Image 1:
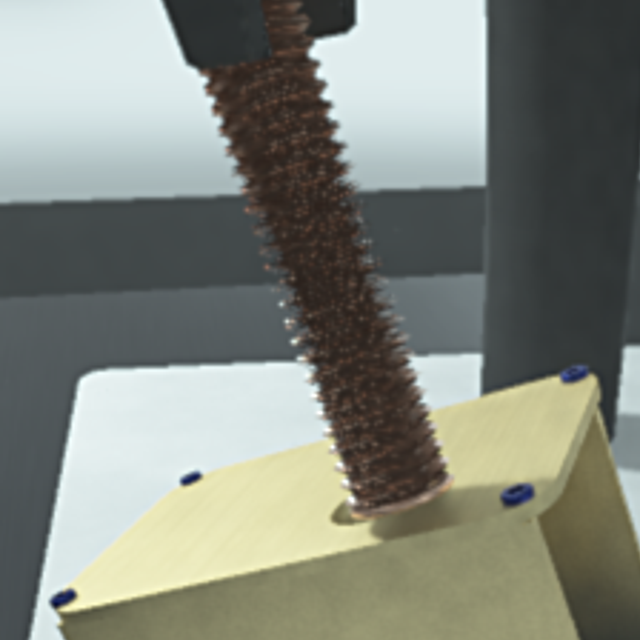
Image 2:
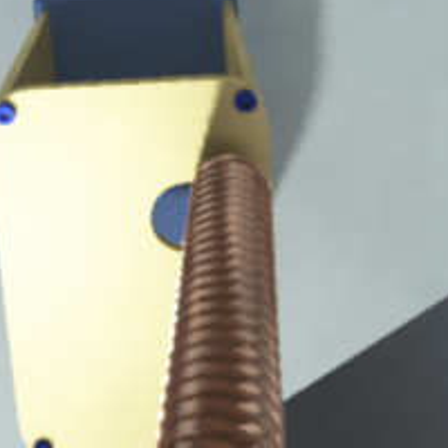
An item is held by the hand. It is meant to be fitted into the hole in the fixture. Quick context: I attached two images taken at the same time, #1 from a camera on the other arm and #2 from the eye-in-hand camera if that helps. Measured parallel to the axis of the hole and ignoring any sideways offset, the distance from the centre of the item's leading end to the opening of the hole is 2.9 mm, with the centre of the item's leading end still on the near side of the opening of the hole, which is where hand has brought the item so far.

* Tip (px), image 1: x=403, y=499
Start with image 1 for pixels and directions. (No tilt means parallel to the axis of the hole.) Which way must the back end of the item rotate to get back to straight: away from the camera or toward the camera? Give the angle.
Toward the camera, 7°
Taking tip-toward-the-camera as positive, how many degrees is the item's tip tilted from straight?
7 degrees
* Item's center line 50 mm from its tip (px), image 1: x=309, y=216
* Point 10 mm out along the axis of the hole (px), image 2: x=191, y=245
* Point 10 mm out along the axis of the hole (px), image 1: x=360, y=451
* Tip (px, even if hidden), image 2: x=231, y=188
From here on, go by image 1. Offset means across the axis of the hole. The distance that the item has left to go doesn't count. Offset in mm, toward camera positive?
13.9 mm
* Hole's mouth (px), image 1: x=379, y=499
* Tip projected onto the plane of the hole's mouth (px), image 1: x=409, y=514
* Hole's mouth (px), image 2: x=189, y=218
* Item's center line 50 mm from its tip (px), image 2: x=223, y=363
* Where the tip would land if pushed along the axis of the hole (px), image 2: x=230, y=181
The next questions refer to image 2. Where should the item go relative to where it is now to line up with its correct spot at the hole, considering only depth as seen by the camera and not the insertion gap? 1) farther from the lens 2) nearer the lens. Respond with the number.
1
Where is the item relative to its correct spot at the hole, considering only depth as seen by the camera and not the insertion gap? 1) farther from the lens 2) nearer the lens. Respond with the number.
2
